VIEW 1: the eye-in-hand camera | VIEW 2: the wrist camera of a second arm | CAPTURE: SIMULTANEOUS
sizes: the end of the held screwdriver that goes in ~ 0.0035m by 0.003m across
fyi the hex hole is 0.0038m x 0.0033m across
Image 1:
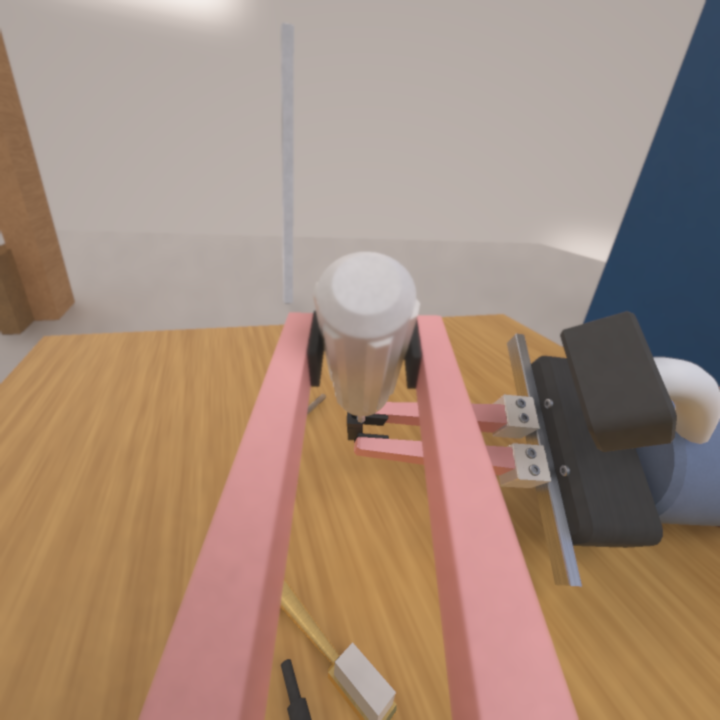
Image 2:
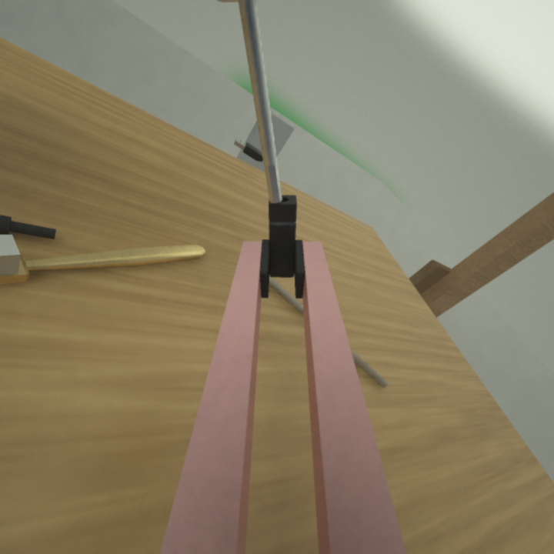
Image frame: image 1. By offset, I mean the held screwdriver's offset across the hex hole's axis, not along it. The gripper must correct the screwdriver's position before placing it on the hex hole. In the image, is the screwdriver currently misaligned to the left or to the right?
To the right
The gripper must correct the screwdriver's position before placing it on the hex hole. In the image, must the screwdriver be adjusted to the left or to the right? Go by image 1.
To the left
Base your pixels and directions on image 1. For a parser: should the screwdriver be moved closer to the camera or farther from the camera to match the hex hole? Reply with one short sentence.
It should be moved farther from the camera.
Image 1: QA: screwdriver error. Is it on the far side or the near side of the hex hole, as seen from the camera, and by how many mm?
Near side, 1.9 mm
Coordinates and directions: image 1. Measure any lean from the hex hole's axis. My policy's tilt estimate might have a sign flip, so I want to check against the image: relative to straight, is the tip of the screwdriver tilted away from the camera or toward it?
The tip is tilted away from the camera.
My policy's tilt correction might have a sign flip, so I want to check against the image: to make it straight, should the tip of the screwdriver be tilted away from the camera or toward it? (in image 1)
The tip should be tilted toward the camera.
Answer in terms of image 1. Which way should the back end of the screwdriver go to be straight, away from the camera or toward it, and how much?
Away from the camera, 8 degrees.
